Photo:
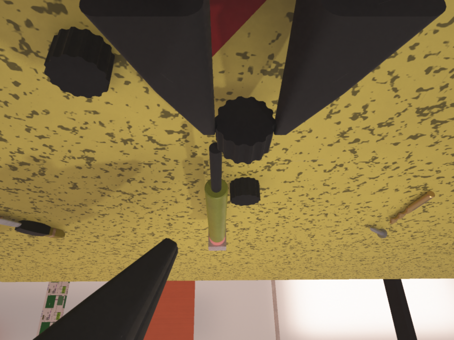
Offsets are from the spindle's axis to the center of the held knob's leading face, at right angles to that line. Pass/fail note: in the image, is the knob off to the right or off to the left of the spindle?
Off to the right
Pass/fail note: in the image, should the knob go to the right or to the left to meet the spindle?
To the left
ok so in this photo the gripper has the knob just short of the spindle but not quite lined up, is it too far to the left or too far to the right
too far to the right
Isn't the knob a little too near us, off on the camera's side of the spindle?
No
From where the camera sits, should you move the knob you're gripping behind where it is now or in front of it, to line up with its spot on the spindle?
In front
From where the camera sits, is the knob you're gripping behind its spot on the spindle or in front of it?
Behind
